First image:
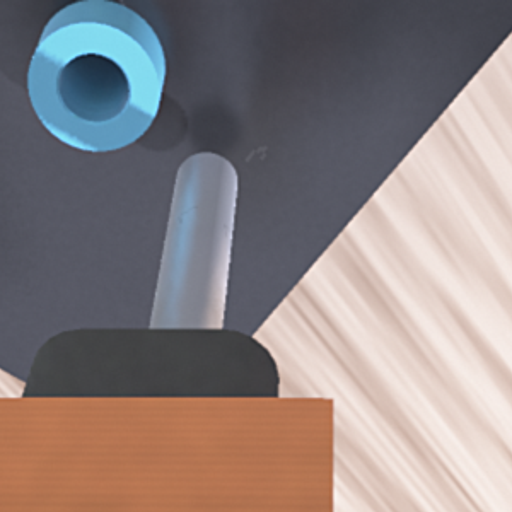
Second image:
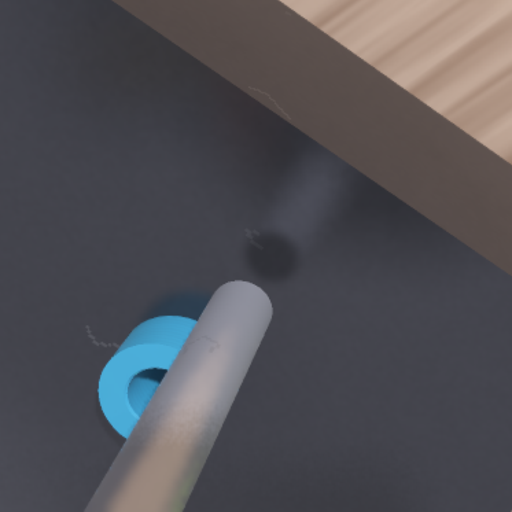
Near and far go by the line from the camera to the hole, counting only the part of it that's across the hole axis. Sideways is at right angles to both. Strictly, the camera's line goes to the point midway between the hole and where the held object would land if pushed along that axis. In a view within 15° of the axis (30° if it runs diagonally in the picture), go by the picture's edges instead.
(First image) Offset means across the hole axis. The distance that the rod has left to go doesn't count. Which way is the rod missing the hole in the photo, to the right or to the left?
It's missing it to the right.
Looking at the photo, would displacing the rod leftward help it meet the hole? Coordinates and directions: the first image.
Yes
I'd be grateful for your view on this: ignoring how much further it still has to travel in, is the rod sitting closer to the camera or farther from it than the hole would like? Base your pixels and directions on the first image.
farther
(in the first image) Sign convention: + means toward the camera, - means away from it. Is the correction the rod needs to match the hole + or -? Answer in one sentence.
The correction is +.
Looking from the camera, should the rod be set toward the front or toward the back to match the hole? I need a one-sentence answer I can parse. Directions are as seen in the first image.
It should be set toward the front.
